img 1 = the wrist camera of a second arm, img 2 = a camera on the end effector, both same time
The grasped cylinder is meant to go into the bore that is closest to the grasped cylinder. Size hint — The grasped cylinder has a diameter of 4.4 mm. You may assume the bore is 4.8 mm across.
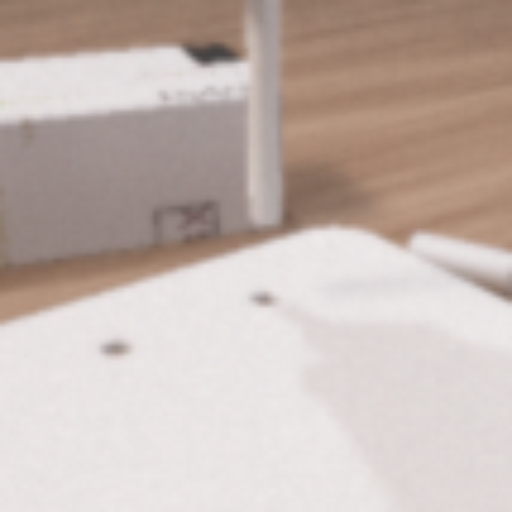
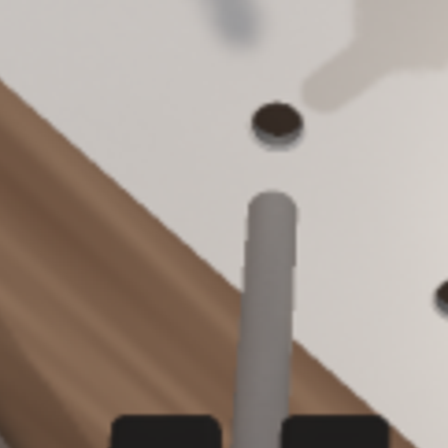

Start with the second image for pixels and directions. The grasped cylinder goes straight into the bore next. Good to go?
Yes. It's lined up and straight, so push it straight in.
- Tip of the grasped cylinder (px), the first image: [265, 218]
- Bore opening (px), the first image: [265, 297]
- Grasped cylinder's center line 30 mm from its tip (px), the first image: [263, 21]
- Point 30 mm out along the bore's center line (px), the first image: [263, 110]
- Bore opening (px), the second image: [277, 126]
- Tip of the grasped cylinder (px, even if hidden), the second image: [272, 207]
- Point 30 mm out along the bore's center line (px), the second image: [265, 326]
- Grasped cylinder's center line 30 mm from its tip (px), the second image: [259, 429]
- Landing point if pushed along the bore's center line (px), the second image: [277, 126]
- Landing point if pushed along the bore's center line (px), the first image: [266, 297]

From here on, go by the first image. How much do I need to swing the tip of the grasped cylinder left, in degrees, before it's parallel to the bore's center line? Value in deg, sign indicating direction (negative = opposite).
0.0

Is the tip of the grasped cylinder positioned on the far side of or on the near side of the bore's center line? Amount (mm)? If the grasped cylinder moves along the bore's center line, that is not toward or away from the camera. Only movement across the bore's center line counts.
0 mm
